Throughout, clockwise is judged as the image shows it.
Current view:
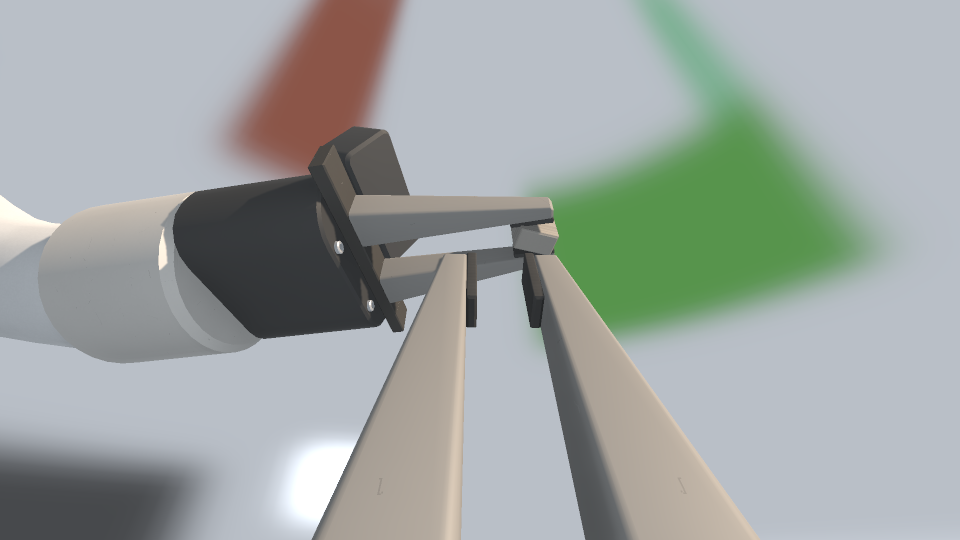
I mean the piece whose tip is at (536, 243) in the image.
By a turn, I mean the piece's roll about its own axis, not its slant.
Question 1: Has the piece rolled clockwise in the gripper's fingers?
Yes

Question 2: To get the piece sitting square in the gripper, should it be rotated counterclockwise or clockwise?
Counterclockwise
